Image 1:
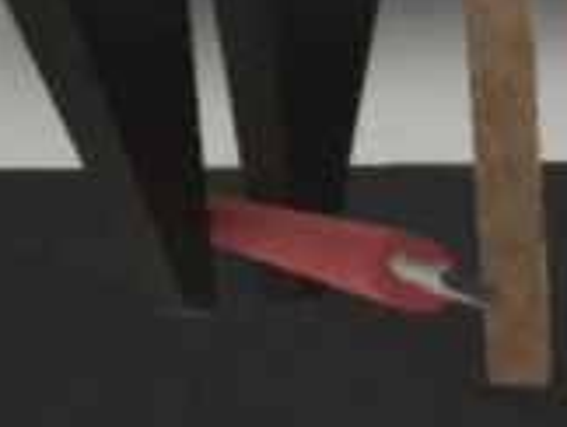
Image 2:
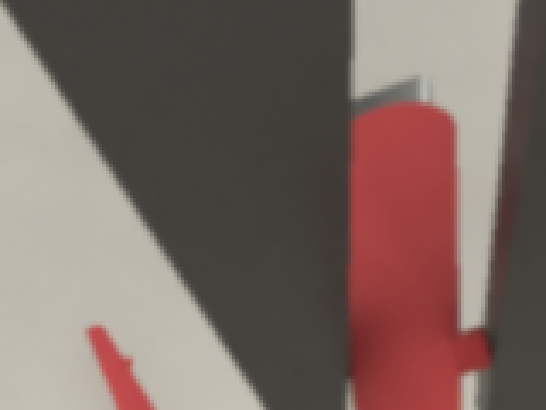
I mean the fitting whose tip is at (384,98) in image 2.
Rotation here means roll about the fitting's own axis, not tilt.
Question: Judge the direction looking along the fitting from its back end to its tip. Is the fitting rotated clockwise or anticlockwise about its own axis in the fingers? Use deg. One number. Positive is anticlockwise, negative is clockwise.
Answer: 21

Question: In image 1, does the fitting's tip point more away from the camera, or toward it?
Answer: Toward

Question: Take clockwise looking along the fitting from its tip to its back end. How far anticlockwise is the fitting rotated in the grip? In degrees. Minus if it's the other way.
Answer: -21

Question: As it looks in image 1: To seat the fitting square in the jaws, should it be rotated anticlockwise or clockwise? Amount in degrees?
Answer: Anticlockwise, 21°

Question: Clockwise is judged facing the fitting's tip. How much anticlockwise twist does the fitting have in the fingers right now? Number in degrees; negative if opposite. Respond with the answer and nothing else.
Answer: -21
